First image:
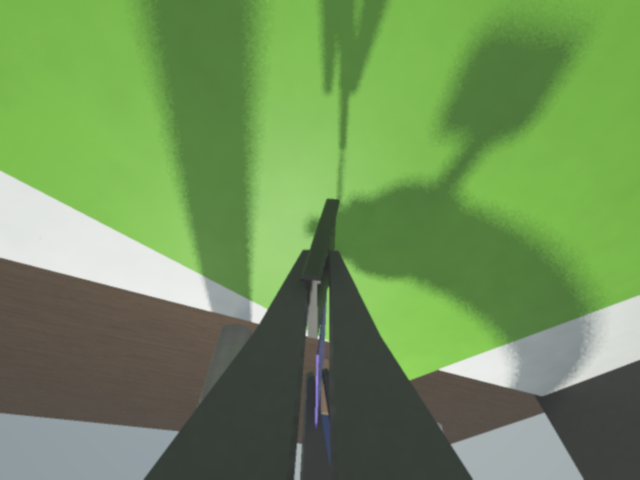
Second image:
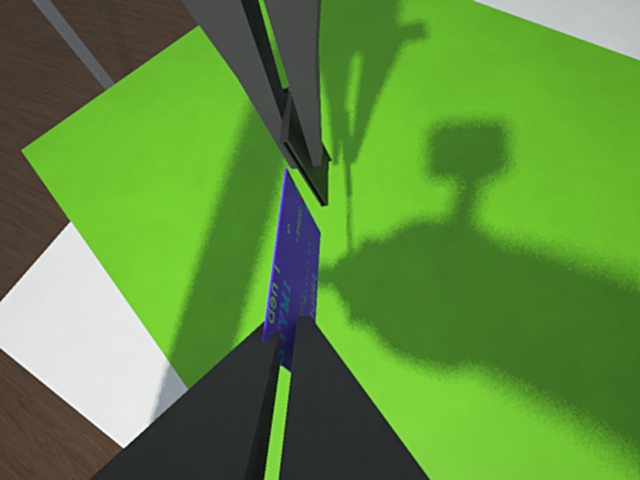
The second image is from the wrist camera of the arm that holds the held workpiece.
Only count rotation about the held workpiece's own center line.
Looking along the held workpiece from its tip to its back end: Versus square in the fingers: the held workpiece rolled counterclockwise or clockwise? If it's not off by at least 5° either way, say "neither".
clockwise
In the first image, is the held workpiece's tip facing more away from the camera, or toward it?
toward
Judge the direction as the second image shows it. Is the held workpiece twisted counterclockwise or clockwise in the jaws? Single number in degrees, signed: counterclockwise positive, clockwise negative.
+19
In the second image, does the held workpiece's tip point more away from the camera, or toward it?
away
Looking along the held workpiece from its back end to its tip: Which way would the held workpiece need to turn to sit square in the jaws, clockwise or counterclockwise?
clockwise
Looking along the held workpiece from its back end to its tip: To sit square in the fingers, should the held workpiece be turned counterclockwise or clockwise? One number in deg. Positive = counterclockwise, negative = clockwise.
-19
